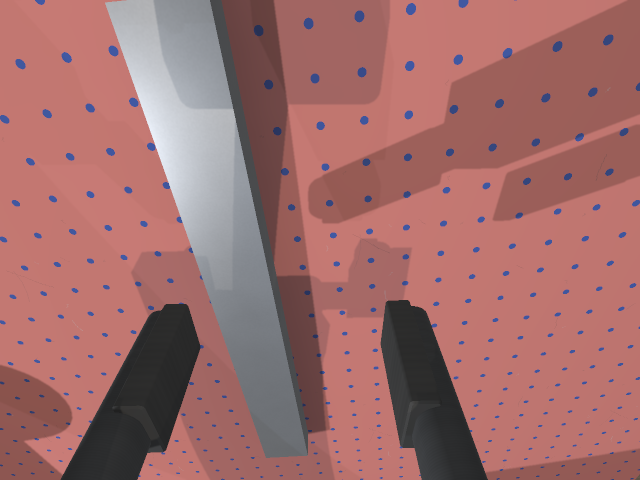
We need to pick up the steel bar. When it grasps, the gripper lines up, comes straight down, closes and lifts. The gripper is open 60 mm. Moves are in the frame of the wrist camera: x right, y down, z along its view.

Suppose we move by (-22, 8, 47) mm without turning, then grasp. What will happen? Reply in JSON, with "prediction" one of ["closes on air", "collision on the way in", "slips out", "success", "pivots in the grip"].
{"prediction": "success"}
